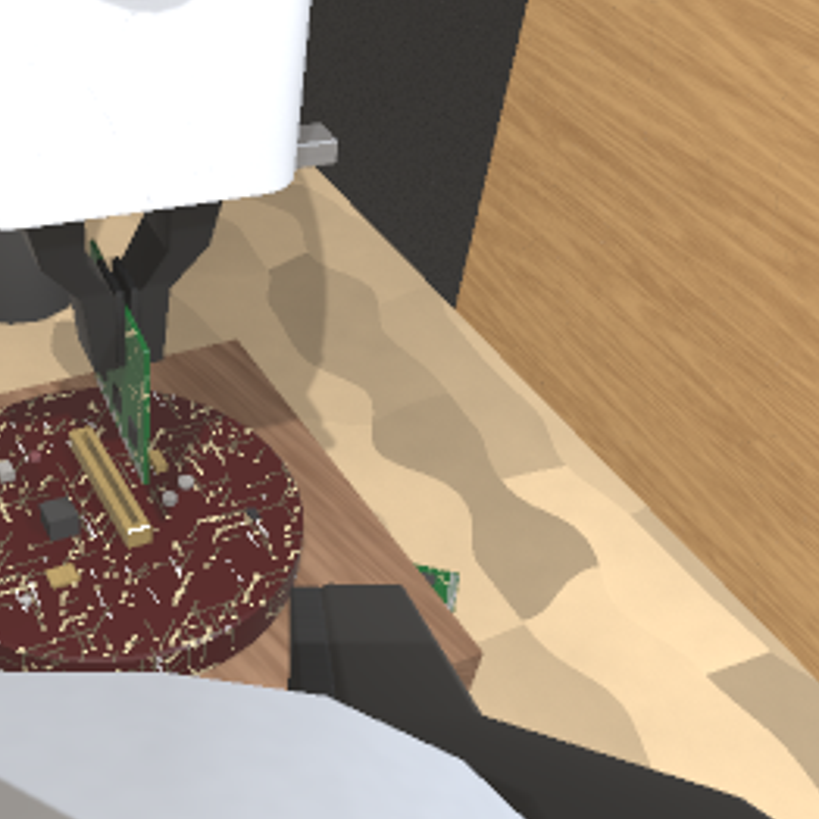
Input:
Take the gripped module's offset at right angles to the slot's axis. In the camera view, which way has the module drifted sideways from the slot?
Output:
To the right

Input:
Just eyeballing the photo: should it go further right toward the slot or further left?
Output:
It should go further left.

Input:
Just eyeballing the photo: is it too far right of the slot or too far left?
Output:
It's too far right.

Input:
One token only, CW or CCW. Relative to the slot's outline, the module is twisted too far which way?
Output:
CW

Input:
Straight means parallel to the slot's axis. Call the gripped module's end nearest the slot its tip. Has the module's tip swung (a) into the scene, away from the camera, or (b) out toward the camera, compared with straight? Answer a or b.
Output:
a

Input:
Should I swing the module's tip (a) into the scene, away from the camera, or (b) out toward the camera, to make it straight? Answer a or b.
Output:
b

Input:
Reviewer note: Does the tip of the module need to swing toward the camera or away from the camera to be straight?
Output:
The tip needs to swing 6° toward the camera.

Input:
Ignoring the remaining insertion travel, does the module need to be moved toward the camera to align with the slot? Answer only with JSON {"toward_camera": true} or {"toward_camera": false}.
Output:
{"toward_camera": false}

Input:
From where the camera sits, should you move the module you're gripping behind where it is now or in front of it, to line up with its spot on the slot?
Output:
Behind

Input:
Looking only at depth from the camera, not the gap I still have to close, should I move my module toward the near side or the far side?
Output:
Toward the far side.
